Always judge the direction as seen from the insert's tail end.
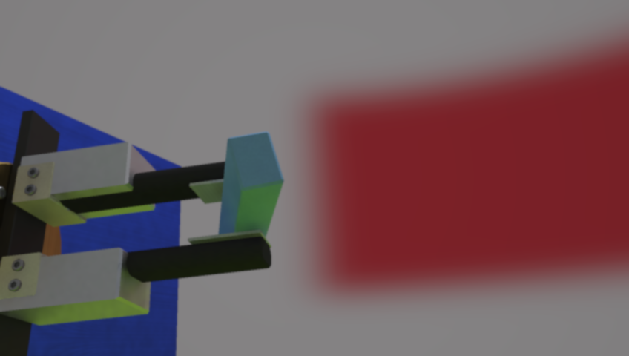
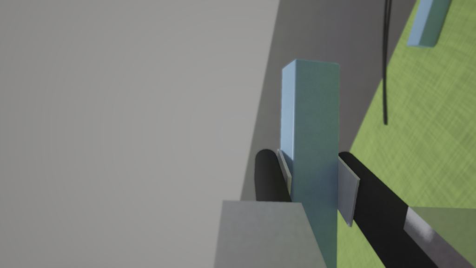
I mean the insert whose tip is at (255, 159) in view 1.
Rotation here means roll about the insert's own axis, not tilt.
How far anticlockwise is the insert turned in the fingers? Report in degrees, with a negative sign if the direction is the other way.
-13
